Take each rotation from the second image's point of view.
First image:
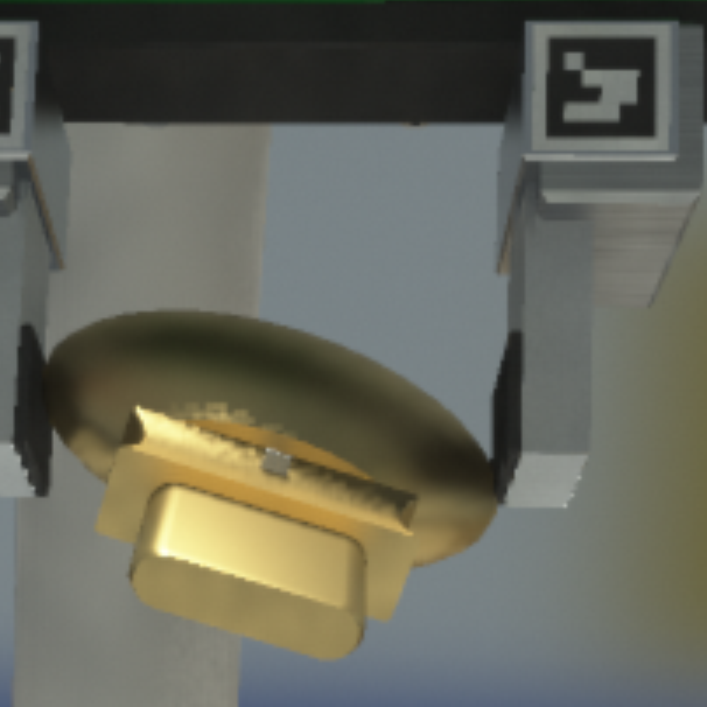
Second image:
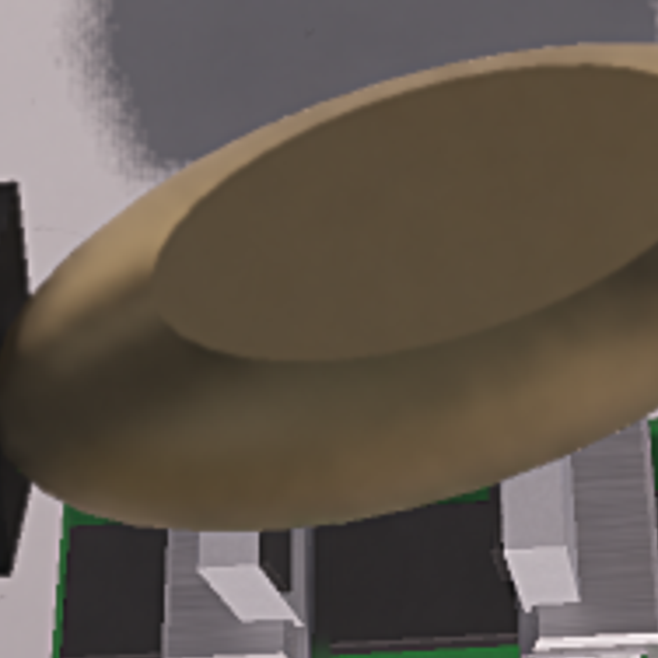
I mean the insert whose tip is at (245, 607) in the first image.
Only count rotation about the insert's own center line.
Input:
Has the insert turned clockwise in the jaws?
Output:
No
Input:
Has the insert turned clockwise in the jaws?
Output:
No
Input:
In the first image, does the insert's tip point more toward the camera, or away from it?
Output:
Toward
